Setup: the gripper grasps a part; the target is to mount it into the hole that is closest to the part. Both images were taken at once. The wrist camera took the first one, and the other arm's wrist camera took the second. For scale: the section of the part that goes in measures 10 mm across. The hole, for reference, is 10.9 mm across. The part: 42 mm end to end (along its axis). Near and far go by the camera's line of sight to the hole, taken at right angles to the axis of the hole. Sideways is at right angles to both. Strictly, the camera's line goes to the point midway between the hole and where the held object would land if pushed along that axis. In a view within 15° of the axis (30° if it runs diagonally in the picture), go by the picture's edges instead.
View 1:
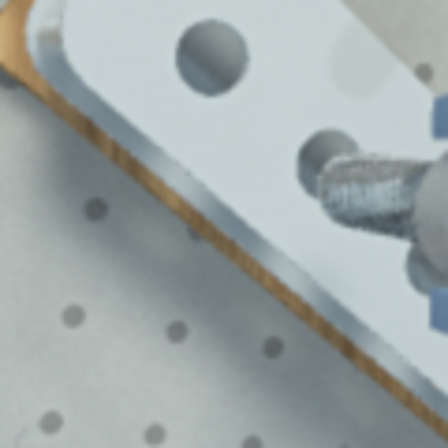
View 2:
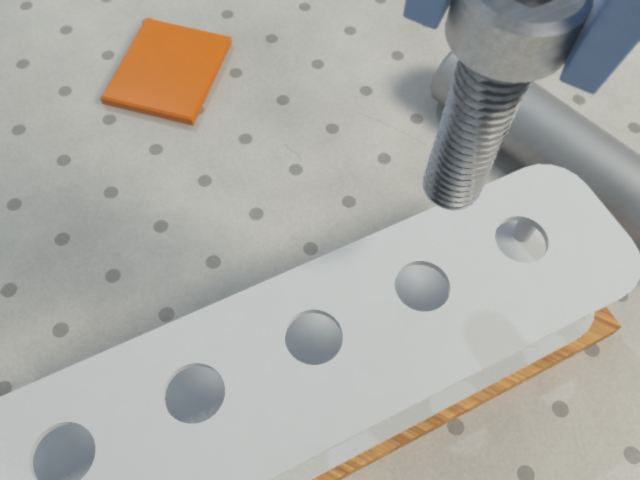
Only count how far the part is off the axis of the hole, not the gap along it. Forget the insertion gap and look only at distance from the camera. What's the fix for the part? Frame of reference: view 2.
Move it toward the camera.

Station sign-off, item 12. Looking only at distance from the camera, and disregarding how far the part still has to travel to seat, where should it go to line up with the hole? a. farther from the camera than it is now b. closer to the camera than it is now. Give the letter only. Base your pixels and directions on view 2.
b

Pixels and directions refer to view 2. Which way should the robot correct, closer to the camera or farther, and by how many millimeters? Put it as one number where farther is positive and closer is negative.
-7 mm
